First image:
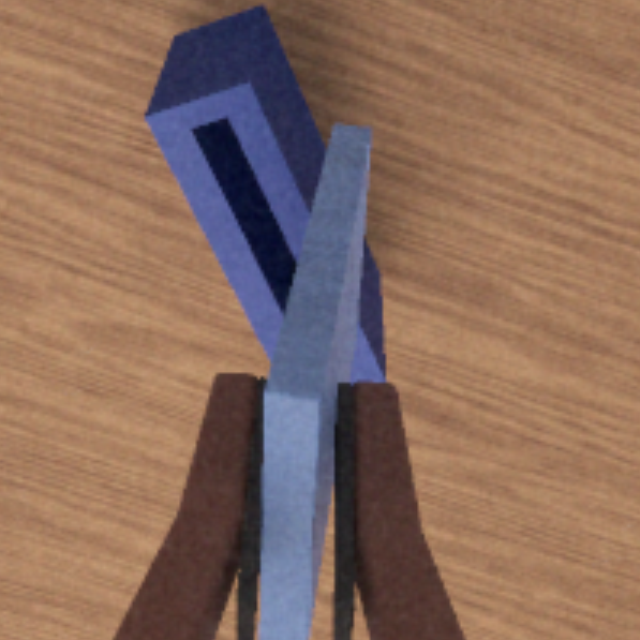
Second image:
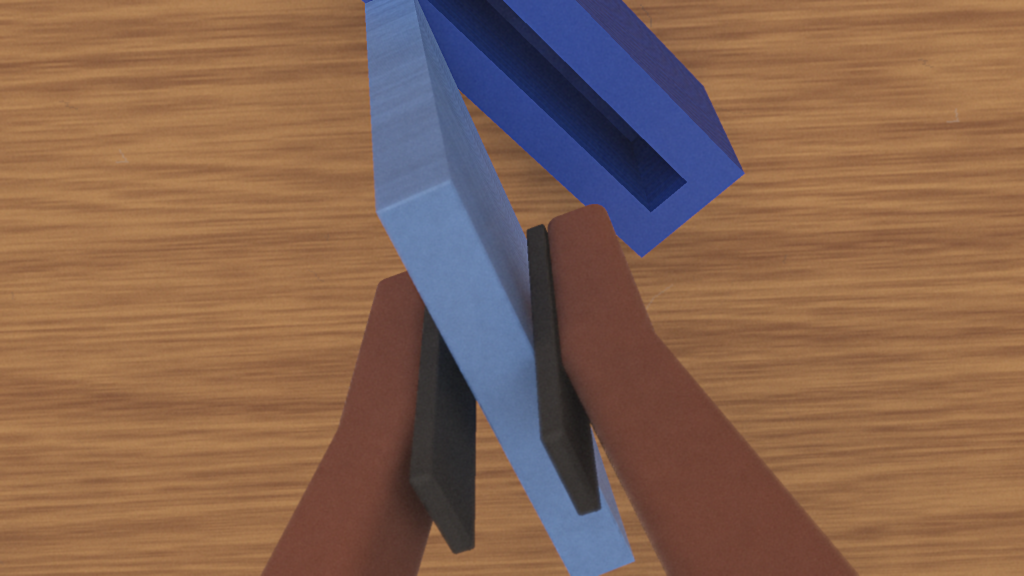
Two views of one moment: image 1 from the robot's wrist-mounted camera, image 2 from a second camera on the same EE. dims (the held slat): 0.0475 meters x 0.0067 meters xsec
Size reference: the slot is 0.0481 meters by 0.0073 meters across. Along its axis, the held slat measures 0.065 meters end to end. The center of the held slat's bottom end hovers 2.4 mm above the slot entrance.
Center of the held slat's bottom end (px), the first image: [346, 236]
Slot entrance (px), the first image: [259, 226]
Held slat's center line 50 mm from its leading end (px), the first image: [305, 442]
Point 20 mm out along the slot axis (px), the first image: [250, 295]
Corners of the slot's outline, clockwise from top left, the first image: [190, 128], [227, 116], [321, 315], [287, 324]
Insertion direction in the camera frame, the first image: [0.08, -0.45, 0.89]
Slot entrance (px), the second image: [560, 92]
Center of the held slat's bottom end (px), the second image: [457, 143]
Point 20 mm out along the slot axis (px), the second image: [570, 151]
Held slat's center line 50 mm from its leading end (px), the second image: [500, 322]
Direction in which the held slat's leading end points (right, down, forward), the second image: [-0.13, -0.49, 0.86]
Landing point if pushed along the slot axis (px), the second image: [458, 136]
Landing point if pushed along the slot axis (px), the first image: [346, 228]
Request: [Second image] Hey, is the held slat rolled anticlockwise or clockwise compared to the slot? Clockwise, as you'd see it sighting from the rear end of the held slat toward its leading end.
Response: Clockwise
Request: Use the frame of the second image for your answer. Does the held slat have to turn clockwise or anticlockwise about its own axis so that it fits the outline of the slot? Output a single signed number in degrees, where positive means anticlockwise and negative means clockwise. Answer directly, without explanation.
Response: 22.9
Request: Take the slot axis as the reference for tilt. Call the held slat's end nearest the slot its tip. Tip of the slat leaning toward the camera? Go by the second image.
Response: No
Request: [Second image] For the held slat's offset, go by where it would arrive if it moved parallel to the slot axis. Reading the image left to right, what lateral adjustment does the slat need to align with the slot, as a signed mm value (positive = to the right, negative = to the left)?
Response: +15 mm
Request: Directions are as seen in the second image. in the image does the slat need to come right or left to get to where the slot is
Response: right
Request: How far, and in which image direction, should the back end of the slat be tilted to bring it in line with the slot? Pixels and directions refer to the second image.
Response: 6.5° to the left
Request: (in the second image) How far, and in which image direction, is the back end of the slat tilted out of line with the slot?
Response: 6.5° to the right
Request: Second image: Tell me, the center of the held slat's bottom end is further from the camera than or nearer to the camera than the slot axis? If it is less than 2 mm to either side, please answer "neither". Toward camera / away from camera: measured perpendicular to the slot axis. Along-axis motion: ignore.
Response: Further
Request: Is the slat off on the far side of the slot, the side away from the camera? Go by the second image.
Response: Yes
